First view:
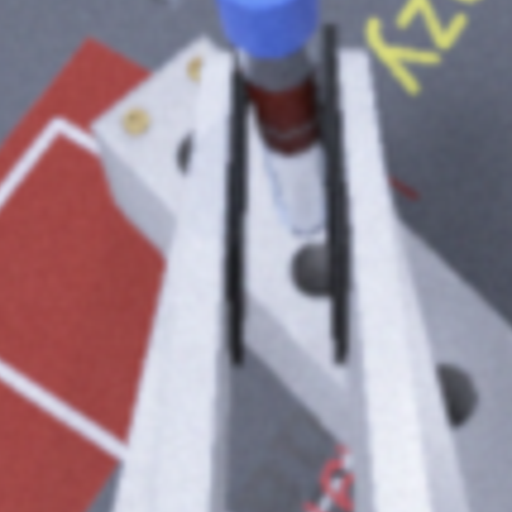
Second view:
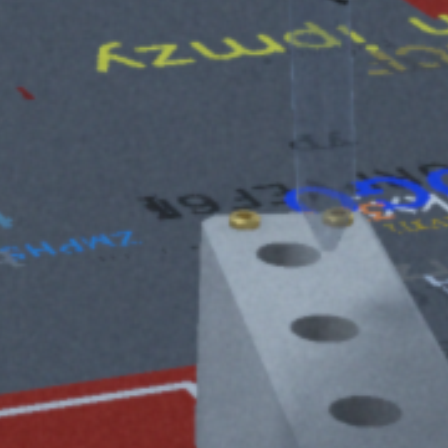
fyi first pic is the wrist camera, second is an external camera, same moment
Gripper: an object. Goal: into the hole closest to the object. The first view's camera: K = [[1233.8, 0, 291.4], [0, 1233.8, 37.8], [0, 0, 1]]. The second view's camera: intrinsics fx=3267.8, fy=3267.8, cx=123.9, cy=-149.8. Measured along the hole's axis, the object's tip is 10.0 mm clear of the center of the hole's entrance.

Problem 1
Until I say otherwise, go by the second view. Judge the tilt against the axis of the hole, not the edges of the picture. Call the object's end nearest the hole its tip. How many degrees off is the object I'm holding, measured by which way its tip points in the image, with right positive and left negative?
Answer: 4°
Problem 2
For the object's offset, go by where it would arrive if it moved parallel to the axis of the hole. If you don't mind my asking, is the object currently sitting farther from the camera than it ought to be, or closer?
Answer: farther
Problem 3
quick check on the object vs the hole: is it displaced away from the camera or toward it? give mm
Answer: away from the camera, 4 mm
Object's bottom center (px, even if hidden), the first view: (307, 225)
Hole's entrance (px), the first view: (319, 269)
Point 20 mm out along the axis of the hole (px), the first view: (323, 224)
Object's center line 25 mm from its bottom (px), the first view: (296, 164)
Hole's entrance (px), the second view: (324, 328)
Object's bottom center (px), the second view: (328, 249)
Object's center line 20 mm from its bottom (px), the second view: (323, 110)
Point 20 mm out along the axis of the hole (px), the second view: (330, 191)
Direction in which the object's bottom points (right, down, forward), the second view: [0.05, 0.97, 0.24]
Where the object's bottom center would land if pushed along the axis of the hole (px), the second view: (325, 316)
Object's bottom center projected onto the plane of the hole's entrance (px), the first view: (306, 248)
